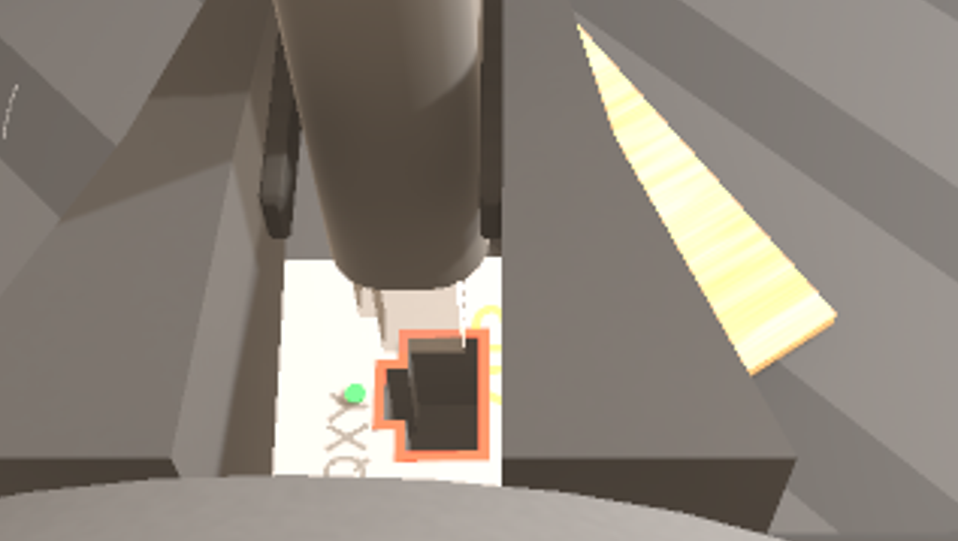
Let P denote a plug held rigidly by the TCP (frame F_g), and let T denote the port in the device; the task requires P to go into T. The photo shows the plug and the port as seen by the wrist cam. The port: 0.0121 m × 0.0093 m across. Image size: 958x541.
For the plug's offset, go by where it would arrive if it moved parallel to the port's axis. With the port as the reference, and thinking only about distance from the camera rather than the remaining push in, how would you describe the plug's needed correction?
Further from the camera
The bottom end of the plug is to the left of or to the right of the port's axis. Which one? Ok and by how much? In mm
0 mm
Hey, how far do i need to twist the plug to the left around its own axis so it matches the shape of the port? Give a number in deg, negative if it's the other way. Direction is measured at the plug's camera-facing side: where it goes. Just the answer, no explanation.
-1
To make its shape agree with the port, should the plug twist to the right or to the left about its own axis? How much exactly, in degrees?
1° right
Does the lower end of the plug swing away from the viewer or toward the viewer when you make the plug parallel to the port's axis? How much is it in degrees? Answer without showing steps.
0°
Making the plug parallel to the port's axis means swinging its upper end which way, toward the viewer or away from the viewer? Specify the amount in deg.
0°
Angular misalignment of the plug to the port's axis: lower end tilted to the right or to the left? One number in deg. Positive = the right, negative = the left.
1
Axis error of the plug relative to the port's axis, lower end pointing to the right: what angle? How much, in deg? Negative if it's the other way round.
1
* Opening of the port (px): [442, 393]
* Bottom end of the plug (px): [426, 292]
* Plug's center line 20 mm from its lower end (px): [407, 156]
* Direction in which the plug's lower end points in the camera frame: [0.03, 0.63, 0.78]
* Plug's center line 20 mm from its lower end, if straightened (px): [410, 156]
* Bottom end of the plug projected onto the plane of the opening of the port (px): [440, 411]
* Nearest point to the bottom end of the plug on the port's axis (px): [428, 272]
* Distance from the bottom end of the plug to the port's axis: 2 mm
